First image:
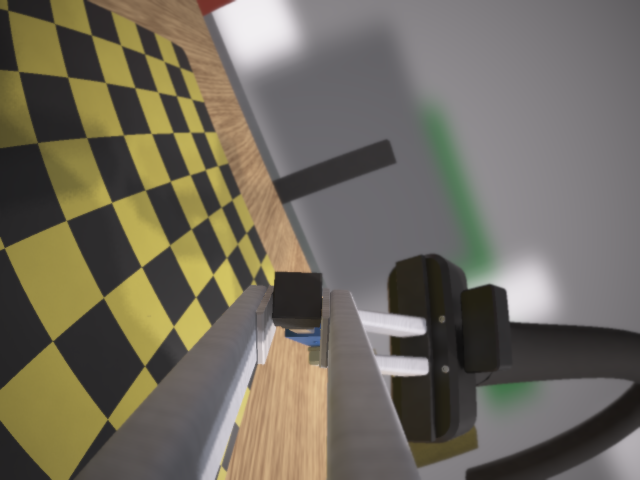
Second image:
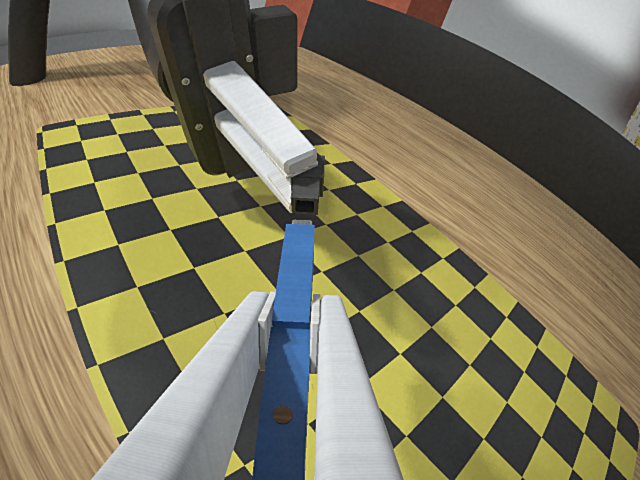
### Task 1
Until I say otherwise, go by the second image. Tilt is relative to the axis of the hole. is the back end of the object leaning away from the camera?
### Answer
no
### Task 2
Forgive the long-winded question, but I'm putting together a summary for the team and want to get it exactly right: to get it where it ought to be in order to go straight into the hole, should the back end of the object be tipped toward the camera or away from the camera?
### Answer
Away
